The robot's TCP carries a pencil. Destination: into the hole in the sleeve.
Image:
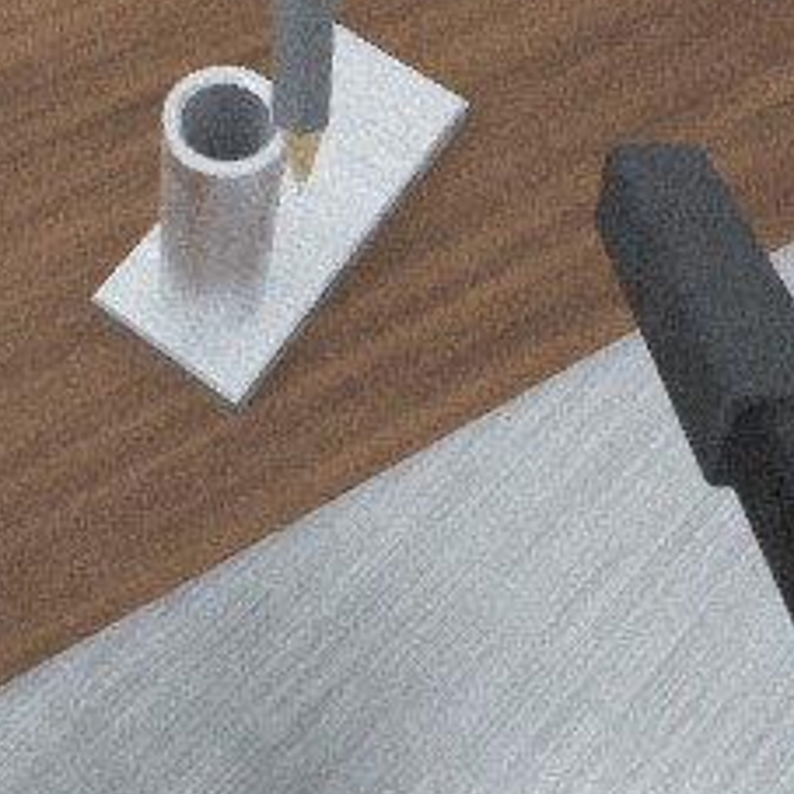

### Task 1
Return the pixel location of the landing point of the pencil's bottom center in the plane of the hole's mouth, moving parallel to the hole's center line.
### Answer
(299, 200)
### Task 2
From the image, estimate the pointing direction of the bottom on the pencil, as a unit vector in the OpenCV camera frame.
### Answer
[0.04, 0.64, 0.77]
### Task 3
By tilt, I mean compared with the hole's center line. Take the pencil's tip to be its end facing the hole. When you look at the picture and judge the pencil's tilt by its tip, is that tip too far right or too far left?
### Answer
The tip is too far right.
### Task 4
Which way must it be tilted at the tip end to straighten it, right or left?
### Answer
left
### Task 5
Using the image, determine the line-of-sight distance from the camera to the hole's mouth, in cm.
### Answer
18.0 cm
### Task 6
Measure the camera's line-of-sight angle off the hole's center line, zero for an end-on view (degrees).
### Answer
33
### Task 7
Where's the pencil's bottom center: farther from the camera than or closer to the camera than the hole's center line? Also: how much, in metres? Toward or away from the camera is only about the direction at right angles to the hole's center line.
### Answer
0.011 m closer
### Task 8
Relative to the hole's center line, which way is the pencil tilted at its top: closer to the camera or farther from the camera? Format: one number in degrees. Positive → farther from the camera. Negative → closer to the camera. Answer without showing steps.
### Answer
+6
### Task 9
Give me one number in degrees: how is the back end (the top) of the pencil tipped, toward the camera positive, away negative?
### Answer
-6°
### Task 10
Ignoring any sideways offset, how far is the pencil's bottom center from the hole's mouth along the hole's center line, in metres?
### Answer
0.002 m
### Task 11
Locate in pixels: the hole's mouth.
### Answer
(226, 118)
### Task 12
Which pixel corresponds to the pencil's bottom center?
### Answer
(300, 193)
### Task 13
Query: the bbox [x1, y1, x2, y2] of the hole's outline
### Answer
[180, 79, 272, 157]
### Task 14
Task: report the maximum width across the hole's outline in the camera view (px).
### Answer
92
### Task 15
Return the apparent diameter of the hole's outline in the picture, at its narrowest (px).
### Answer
77
